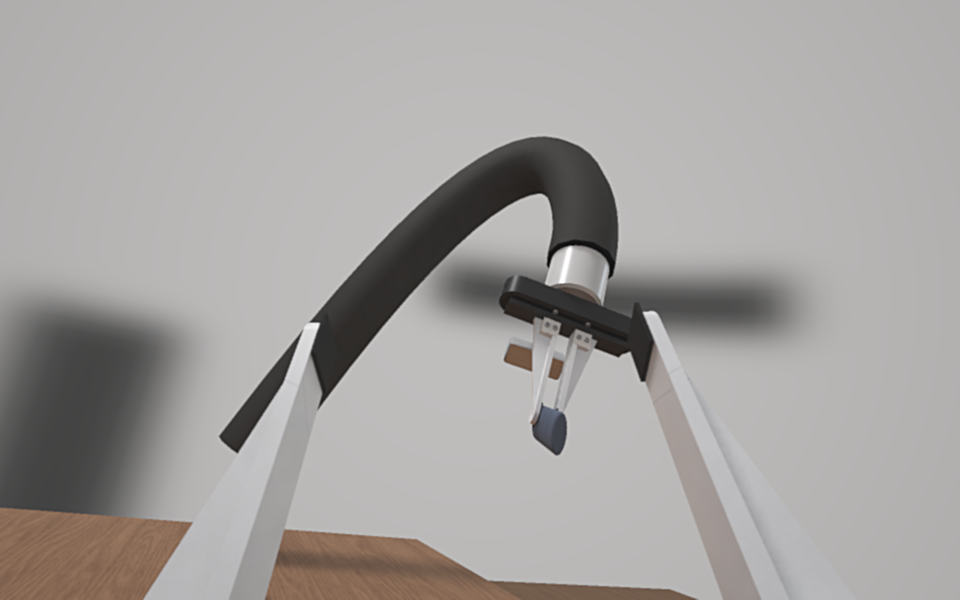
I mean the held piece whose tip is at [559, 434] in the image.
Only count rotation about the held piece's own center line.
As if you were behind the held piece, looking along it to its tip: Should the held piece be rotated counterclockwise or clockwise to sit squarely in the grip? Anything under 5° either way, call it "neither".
counterclockwise
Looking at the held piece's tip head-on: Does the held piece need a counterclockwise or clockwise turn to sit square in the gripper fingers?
clockwise
